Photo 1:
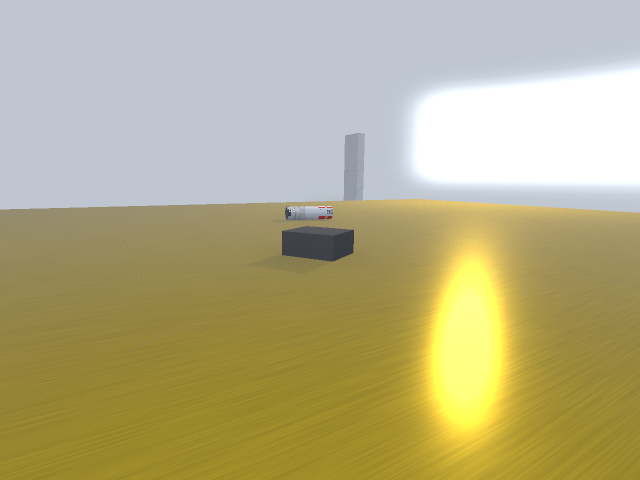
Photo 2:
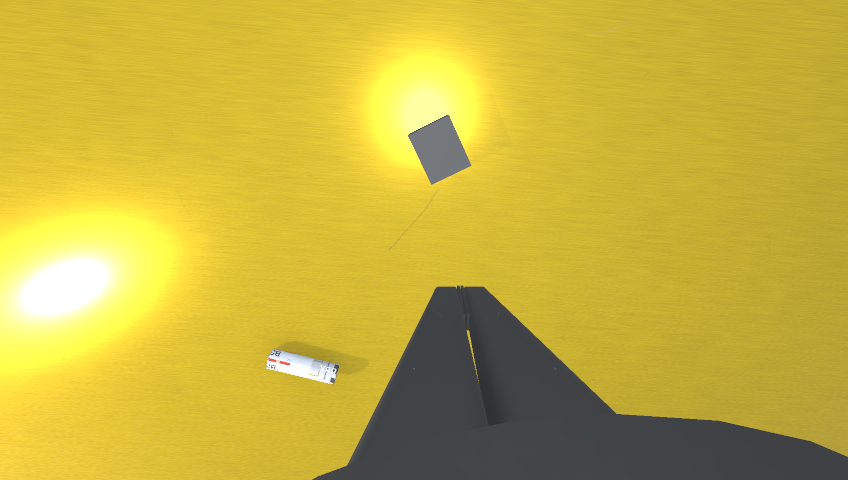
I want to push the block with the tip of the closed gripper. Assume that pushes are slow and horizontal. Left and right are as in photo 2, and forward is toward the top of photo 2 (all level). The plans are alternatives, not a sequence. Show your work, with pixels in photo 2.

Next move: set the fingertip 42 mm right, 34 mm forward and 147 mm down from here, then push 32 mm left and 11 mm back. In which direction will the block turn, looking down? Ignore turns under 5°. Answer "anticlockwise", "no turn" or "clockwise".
Center of mass: [439, 149]
Path: [508, 125] to [453, 144]
The line of the push goes through the center of mass.
That leaves almost no lever to turn it.
Answer: no turn

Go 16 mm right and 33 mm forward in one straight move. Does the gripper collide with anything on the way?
Path of the gripper's tip: [459, 292] to [530, 165]
Height above the table: 157 mm to 157 mm
Nothing is in the way.
Answer: No.
